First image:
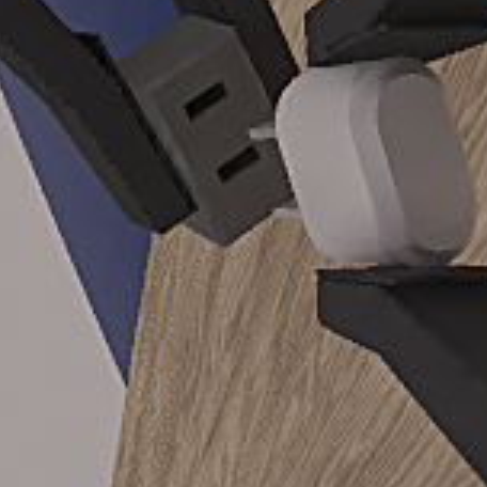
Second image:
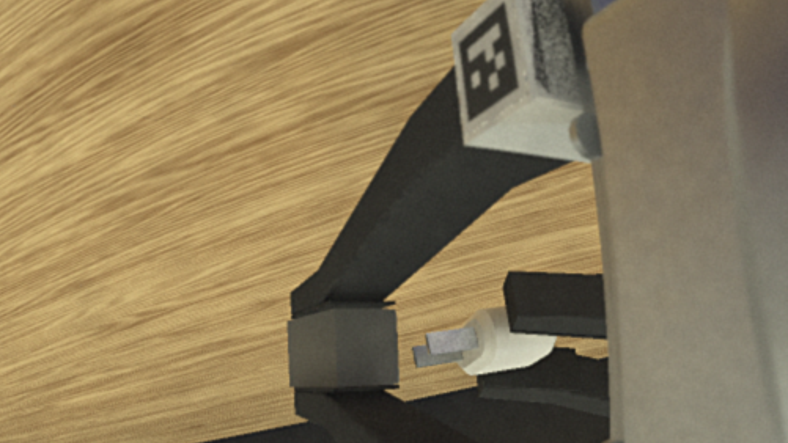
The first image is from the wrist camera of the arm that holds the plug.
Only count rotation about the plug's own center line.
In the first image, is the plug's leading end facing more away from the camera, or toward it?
away
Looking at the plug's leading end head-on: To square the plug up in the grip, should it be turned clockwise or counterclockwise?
counterclockwise
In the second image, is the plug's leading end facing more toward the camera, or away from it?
toward
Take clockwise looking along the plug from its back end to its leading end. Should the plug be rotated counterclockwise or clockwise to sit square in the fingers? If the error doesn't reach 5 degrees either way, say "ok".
clockwise
